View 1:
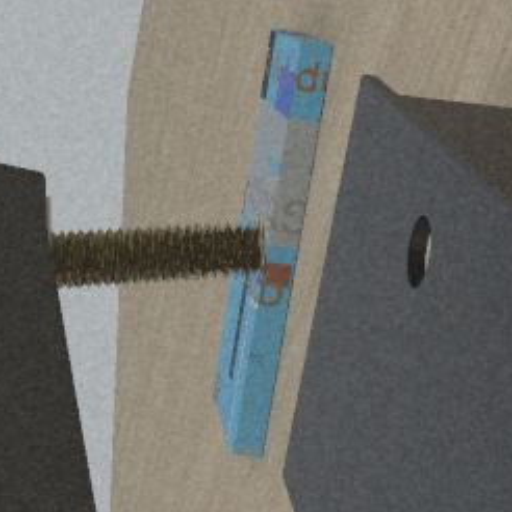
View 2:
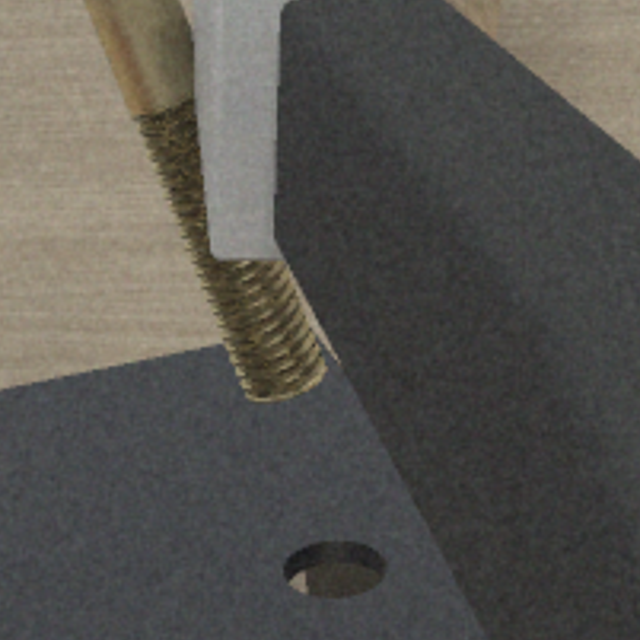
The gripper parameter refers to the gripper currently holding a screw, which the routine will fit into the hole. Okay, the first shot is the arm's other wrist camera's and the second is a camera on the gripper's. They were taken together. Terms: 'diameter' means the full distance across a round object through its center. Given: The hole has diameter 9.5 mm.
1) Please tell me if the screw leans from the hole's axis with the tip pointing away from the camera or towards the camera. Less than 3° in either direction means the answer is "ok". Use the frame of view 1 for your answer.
towards

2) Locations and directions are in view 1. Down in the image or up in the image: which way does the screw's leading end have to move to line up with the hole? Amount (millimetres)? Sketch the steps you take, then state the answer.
Tip at [265, 248], hole at [418, 251]
Gap along the axis ≈ 19.1 mm
Pushed straight in, it lands at [412, 265]
Its miss has a component of 13.7 px down in the image
Scale that way ≈ 7.8 px/mm
Offset = 13.7 / 7.8 = 1.8 mm
Final answer: up, 1.8 mm

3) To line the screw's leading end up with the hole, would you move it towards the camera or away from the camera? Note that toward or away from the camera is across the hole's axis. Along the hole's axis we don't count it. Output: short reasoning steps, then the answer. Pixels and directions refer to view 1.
View 1: tip at [265, 248], hole at [418, 251]
View 2: tip at [286, 382], hole at [334, 568]
Let g be the gap along the axis, d the offset away from view 1's camera, and s the offset downward in view 1
s ≈ 1.8 mm
In view 1 it looks 18.8 mm out along the axis: 0.96 g + 0.29 d = 18.8
In view 2 it looks -2.4 mm across the axis (right is positive): -0.53 d - 0.85 s = -2.4
Solving: g = 19.1 mm, d = 1.6 mm
Final answer: towards

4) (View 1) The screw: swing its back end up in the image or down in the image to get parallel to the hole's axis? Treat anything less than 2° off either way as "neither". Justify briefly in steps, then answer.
Tip at [265, 248]
20 mm back along its center line: [110, 257]
If it were straight, that would be at [110, 230]
The difference has a component of 27.0 px down in the image
At about 7.67 px/mm, that's 27.0 / 7.67 = 3.5 mm
Its back end leans asin(3.5 / 20) = 10° that way, so its tip points up in the image
Final answer: up
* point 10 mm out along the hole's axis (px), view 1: [340, 242]
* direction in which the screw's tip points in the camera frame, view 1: [0.98, -0.05, -0.19]
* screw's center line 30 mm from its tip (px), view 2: [165, 83]
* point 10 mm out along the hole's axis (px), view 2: [323, 473]
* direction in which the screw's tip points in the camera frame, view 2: [0.39, 0.91, 0.17]
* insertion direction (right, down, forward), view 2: [0.16, 0.95, 0.28]
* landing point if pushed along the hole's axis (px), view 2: [308, 567]
